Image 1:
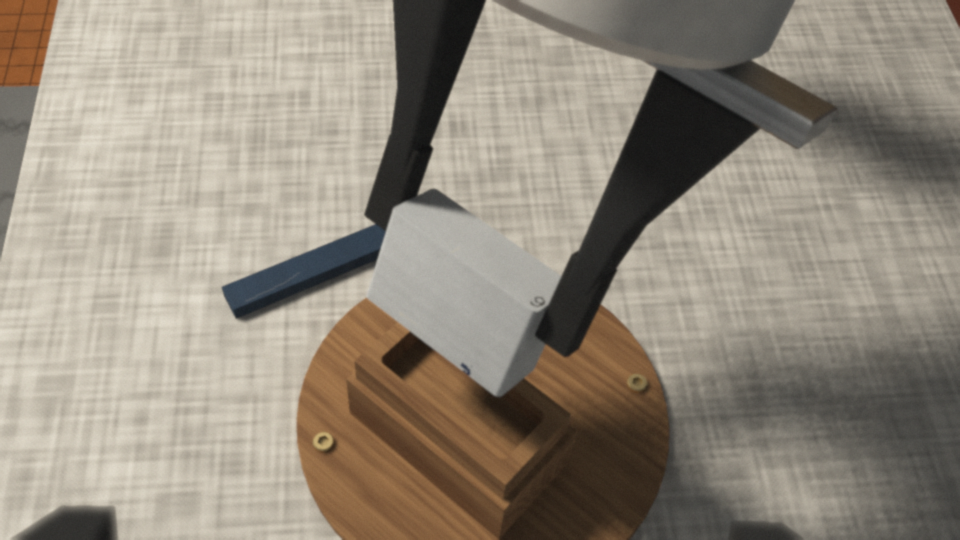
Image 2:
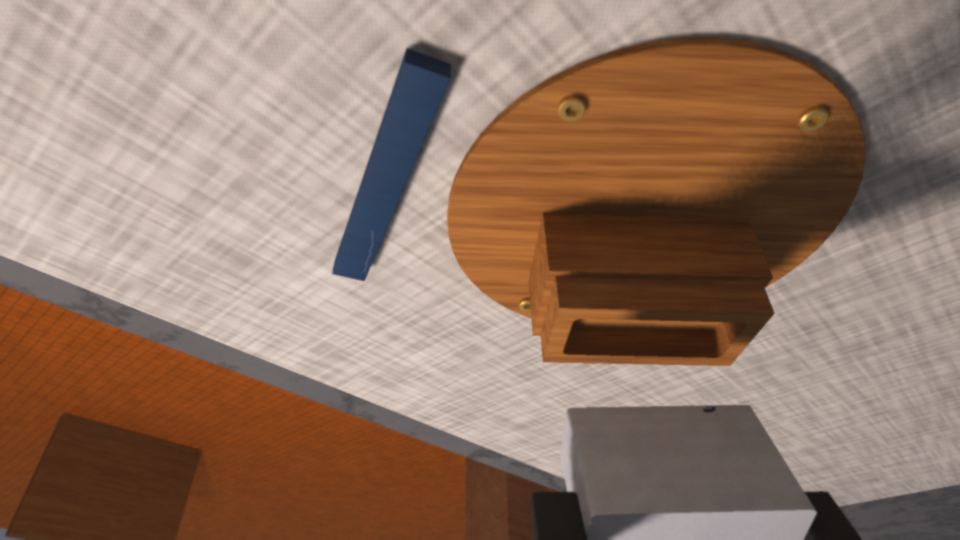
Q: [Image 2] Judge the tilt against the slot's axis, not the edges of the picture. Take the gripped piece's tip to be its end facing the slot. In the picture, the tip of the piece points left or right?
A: left
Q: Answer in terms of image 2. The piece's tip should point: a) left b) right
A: b
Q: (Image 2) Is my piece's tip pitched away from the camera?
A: Yes.
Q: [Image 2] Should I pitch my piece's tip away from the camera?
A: No.
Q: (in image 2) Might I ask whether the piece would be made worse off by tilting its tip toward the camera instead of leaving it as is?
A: No
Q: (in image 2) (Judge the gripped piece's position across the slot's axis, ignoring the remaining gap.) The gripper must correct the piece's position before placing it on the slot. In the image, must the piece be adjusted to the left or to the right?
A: To the right
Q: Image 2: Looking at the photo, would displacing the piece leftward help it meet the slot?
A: No
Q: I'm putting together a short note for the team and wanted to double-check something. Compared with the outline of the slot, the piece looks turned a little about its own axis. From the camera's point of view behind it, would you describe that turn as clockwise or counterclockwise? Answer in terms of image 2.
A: Counterclockwise
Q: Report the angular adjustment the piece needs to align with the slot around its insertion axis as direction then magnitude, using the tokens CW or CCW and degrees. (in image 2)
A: CW 2
